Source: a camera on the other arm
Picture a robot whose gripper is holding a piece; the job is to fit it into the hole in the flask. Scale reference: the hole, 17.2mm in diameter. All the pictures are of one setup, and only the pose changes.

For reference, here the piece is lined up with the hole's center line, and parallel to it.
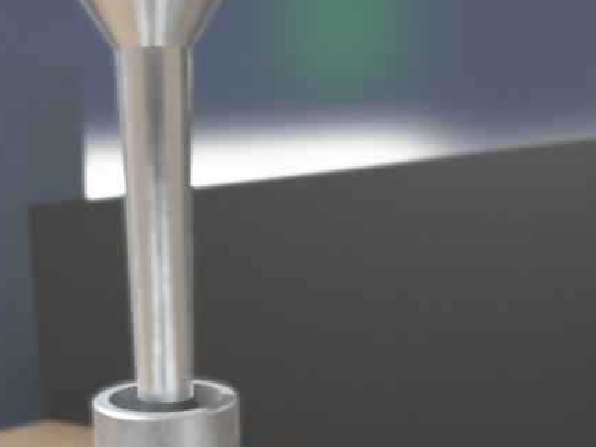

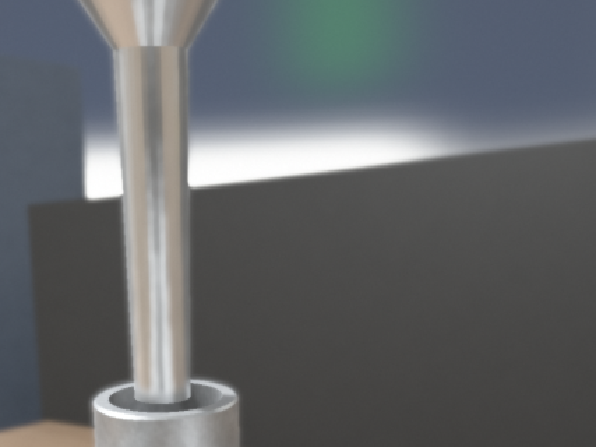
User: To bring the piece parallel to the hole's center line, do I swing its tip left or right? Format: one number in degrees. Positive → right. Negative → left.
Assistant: 0
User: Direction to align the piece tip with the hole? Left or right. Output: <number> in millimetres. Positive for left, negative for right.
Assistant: -0.4
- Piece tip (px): (162, 396)
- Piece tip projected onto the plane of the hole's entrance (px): (162, 397)

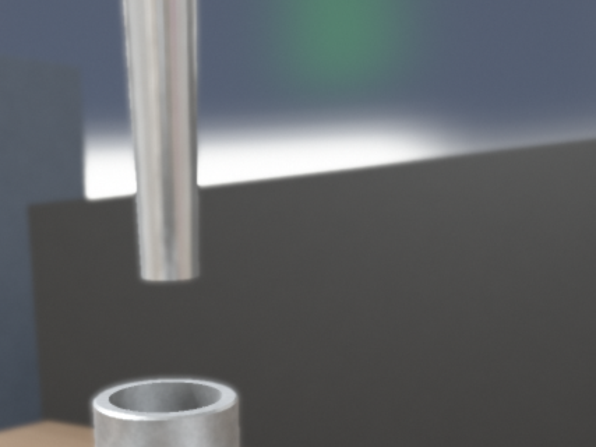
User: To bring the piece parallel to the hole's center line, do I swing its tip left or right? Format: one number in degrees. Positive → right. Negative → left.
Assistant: 0
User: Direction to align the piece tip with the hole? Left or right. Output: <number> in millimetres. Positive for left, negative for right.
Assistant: 1.3
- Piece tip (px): (170, 276)
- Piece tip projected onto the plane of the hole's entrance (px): (174, 398)

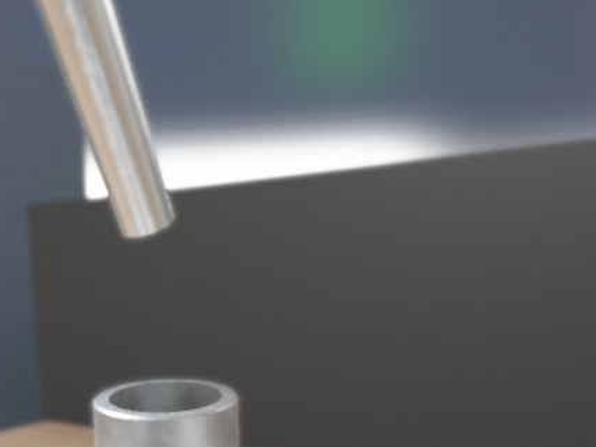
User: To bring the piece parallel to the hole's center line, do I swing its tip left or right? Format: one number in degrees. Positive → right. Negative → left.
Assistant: -15
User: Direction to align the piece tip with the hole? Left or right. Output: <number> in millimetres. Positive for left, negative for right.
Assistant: -1.6
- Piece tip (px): (148, 225)
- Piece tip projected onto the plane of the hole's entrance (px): (154, 387)

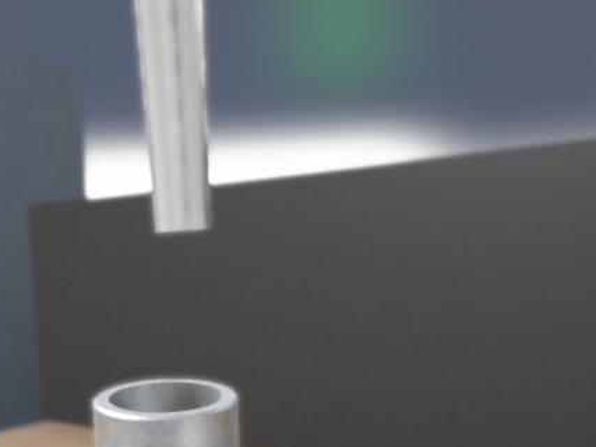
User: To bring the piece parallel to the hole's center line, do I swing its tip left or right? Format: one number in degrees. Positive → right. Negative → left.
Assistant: -2
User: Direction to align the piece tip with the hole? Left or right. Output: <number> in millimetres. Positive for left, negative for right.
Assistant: 3.5
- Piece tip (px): (183, 230)
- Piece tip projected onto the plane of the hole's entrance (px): (188, 390)

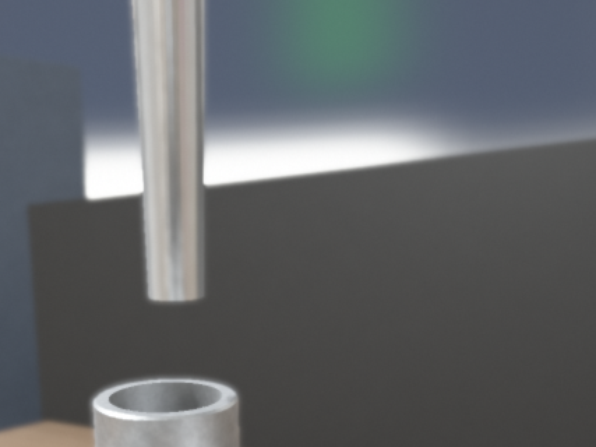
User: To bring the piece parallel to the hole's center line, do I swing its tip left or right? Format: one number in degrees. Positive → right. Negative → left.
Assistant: 0
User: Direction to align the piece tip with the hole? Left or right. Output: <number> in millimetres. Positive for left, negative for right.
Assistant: 2.1
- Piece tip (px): (176, 296)
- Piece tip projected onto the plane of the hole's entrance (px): (179, 392)

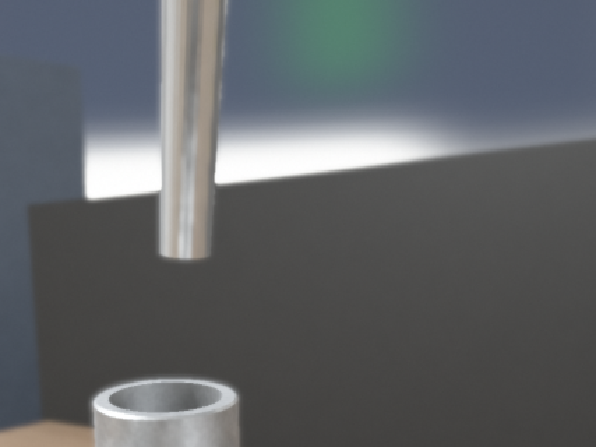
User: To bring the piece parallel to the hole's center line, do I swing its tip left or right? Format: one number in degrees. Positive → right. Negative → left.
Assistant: 4
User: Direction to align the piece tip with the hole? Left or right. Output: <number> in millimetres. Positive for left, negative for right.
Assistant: 3.8
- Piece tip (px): (185, 254)
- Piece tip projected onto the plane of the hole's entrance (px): (188, 369)

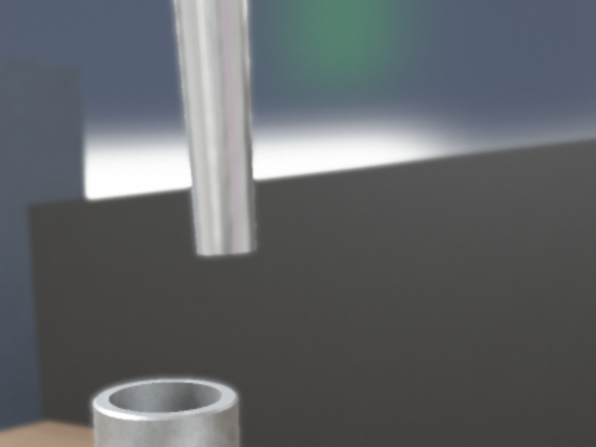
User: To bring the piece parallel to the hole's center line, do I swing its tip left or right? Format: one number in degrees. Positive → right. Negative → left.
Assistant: -2
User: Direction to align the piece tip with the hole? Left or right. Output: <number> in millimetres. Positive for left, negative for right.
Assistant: 9.5
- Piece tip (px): (226, 252)
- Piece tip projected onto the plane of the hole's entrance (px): (230, 402)
